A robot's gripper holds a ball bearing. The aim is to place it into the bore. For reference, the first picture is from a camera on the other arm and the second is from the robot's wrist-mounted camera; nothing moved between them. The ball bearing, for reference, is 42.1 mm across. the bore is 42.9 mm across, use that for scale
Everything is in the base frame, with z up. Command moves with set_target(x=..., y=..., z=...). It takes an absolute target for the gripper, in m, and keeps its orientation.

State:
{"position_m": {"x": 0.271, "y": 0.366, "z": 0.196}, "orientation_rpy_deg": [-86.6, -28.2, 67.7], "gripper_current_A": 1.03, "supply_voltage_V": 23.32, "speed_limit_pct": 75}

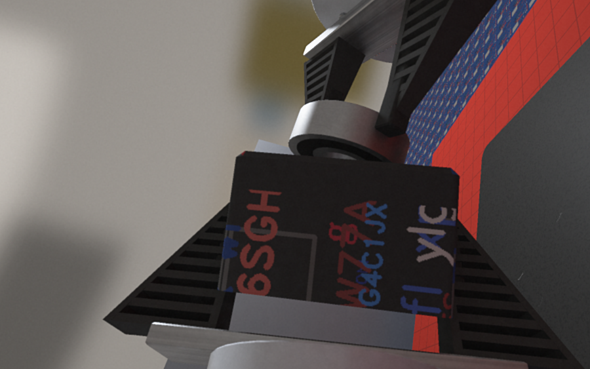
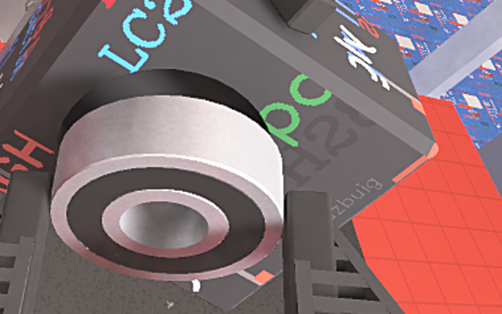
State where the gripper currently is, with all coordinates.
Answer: {"x": 0.271, "y": 0.366, "z": 0.196}
